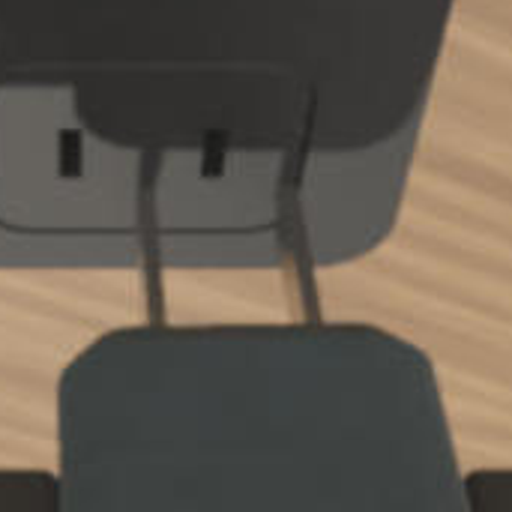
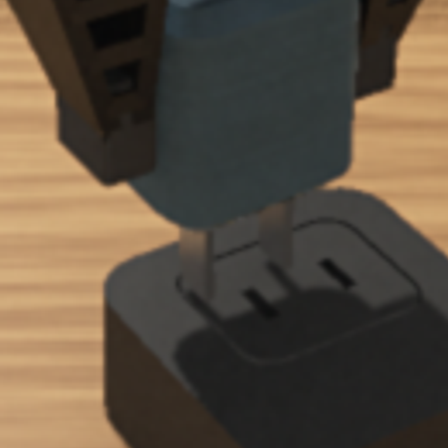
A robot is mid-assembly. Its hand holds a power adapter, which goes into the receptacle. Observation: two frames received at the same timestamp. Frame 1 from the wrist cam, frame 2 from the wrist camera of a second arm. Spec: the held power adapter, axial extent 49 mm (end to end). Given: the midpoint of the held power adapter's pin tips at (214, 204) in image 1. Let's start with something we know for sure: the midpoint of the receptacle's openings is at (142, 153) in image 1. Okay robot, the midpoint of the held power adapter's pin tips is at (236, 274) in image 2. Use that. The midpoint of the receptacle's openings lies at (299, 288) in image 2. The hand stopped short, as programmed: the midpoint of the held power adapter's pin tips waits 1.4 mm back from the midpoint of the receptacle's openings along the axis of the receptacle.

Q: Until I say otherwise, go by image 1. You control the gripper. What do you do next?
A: Shift the power adapter 6 mm left and 6 mm towards the camera. Then guide it straight in.
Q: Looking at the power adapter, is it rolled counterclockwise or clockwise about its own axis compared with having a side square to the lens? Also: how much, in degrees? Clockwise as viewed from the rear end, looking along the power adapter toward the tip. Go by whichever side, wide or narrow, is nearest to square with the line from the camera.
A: Clockwise, 9°
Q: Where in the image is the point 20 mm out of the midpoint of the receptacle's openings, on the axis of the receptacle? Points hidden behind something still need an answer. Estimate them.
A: (156, 368)
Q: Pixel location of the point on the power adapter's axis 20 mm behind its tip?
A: (243, 425)
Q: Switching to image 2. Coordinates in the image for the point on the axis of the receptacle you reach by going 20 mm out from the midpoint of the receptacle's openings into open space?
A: (305, 169)
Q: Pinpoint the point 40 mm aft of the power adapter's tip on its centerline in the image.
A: (236, 24)
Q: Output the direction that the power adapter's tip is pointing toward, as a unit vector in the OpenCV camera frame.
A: [0.02, 0.83, 0.56]
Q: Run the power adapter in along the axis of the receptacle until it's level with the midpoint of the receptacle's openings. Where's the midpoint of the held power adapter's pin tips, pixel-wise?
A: (236, 282)
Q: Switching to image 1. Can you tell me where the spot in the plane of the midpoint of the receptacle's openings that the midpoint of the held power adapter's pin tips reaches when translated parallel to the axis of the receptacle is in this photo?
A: (213, 191)
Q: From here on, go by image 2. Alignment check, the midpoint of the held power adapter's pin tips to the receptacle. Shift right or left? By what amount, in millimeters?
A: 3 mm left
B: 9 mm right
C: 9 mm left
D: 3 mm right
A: B
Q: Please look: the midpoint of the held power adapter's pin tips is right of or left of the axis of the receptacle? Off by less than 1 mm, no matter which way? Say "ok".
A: Left
